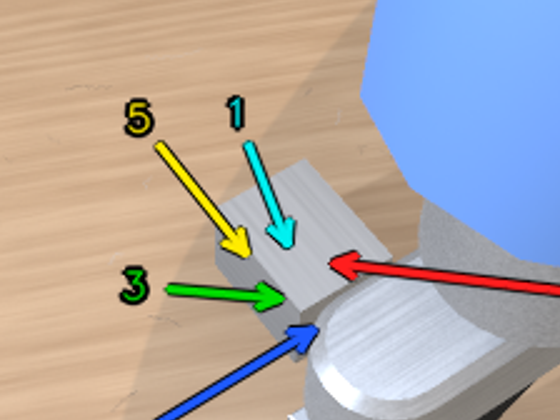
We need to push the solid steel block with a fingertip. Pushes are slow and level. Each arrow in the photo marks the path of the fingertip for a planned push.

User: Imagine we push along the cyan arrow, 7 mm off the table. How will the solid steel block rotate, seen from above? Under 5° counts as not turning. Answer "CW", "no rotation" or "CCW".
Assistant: no rotation
